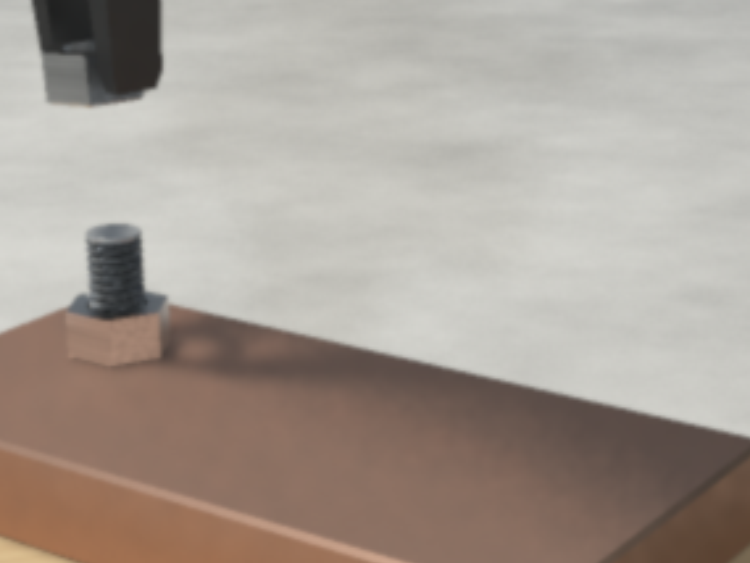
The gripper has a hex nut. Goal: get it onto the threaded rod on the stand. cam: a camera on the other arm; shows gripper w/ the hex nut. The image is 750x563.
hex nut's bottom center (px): (100, 96)
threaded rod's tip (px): (113, 231)
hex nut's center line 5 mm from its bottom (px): (94, 46)
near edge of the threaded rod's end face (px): (113, 239)
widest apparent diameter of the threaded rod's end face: 57 px
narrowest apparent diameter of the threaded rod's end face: 16 px
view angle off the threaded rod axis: 74 deg
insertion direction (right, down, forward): [0.02, 0.95, 0.33]
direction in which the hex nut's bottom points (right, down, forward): [0.07, 0.95, 0.30]
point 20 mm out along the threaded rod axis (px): (102, 35)
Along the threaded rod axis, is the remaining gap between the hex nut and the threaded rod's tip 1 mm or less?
no
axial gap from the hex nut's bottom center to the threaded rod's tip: 14.0 mm
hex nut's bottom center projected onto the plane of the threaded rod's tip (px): (107, 231)
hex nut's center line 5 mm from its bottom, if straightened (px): (97, 46)
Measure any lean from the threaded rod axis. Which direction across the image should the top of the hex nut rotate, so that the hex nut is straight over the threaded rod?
Right
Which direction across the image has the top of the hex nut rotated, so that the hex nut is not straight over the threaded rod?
Left
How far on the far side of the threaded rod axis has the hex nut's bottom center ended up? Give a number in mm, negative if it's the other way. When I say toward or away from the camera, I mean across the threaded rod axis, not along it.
-0.1
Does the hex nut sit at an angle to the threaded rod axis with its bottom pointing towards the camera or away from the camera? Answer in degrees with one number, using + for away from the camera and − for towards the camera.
-2
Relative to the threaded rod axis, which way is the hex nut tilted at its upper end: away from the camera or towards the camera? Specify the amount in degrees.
away, 2 deg
